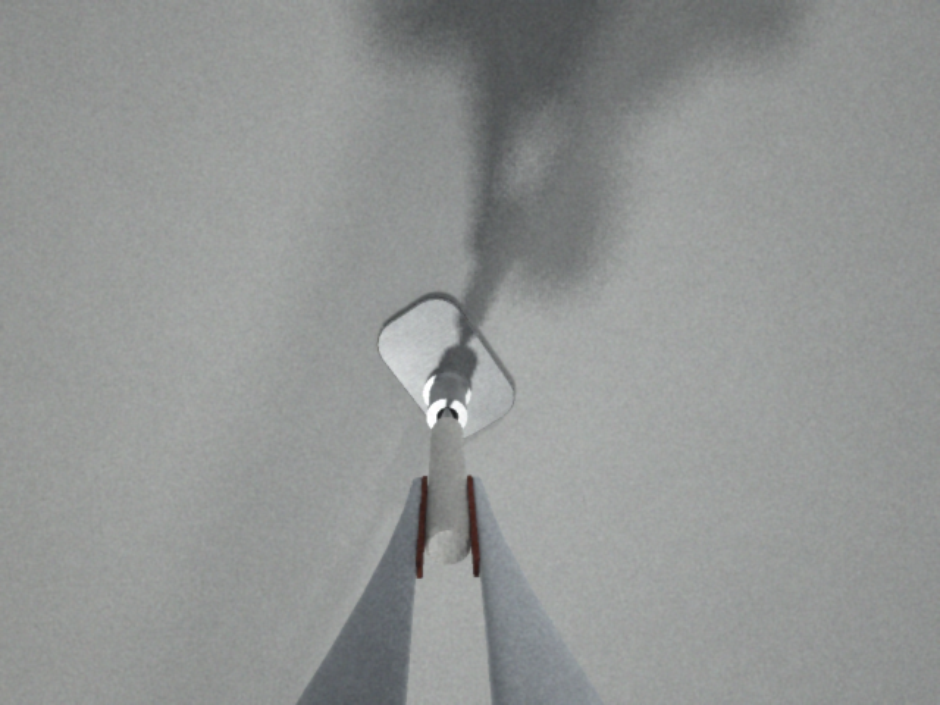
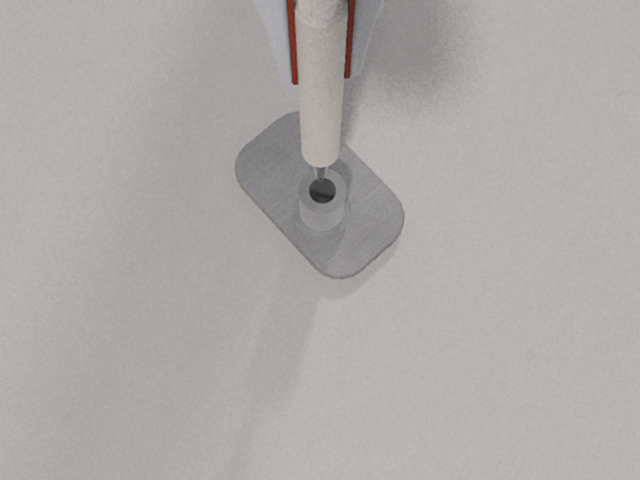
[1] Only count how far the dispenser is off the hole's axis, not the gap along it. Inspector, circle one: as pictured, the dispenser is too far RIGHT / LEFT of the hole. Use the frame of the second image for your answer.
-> Left

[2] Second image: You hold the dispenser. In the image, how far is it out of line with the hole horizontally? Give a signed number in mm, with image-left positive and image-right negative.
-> +1 mm

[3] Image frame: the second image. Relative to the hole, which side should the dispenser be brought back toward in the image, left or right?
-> Right

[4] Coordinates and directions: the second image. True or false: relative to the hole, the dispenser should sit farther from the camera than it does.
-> False

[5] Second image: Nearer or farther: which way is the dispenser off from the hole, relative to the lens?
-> Farther

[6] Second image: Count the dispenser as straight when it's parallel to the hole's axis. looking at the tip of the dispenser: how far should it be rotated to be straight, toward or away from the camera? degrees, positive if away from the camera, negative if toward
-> +5.1°

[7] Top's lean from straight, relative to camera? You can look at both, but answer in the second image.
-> 5.1° away from the camera.

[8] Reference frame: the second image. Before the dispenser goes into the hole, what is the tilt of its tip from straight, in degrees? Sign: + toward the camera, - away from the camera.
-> +5.1°
